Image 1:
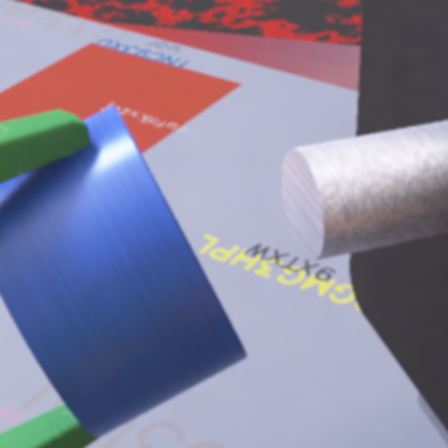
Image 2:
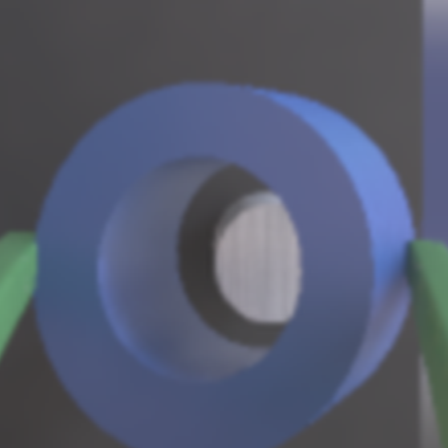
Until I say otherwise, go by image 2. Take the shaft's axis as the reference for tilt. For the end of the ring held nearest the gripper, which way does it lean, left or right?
left
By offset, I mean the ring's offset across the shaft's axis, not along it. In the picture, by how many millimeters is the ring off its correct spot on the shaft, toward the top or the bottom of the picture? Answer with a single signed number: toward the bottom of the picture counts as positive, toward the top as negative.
-2.9 mm
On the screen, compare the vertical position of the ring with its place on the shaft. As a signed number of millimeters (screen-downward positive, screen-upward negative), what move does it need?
+2.9 mm
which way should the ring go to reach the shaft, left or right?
right
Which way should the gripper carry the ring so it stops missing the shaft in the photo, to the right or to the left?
It should carry it to the right.
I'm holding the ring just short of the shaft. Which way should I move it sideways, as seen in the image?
Right.
